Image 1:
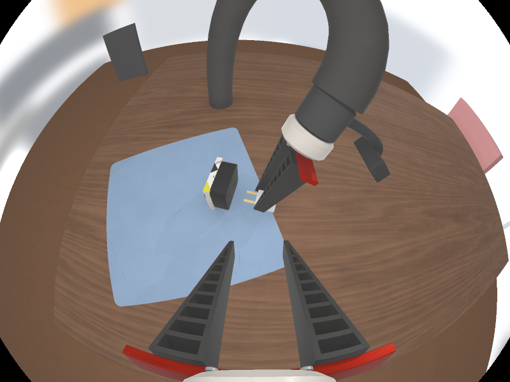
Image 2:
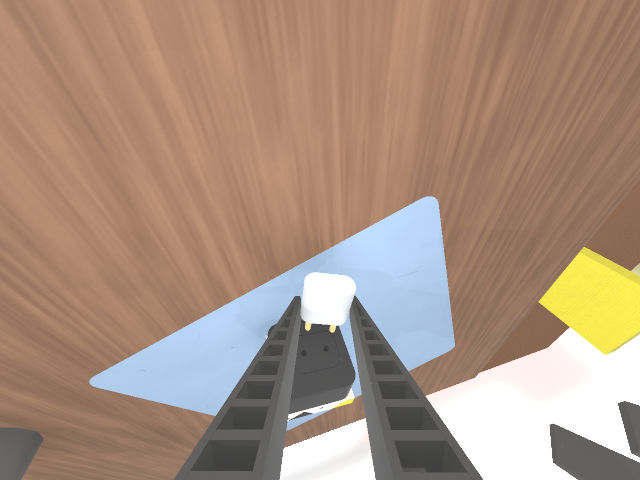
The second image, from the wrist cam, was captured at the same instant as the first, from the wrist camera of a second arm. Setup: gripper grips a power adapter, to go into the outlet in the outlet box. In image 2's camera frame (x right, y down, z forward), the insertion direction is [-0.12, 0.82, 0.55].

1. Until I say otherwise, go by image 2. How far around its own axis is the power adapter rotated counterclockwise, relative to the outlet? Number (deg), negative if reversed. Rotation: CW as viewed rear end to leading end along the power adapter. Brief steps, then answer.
Across its leading end, its midline runs from [304, 328] to [334, 330]
Matched to the outlet, that would run from [305, 331] to [333, 327]
So it's rolled about 15° clockwise
Answer: -15

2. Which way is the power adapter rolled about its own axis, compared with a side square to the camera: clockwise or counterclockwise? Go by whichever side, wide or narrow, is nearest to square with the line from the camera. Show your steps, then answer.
Across its leading end, its midline runs from [304, 328] to [334, 330]
Square to the camera, that would run from [305, 325] to [334, 333]
So it's rolled about 11° counterclockwise
Answer: Counterclockwise

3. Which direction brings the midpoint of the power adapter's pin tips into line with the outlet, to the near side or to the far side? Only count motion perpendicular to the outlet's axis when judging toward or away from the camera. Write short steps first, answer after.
Image 2: leading end at [319, 329], outlet at [315, 350]
Image 1: leading end at [245, 195], outlet at [231, 190]
Let g be the gap along the axis, d the offset away from image 2's camera, and s the offset to the right in image 2
s ≈ 0.1 mm
In image 2 it looks 15.1 mm out along the axis: 0.48 g + 0.88 d = 15.1
In image 1 it looks 23.2 mm out along the axis: 0.98 g + 0.11 d - 0.15 s = 23.2
Solving: g = 23.2 mm, d = 4.5 mm
Answer: Near side
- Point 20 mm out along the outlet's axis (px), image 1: [243, 192]
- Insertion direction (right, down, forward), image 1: [-0.97, -0.22, 0.06]
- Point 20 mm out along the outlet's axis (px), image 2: [318, 336]
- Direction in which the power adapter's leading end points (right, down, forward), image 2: [-0.14, 0.82, 0.55]
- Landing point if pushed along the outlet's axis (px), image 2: [316, 345]
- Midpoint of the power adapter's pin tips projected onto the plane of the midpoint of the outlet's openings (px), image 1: [231, 192]
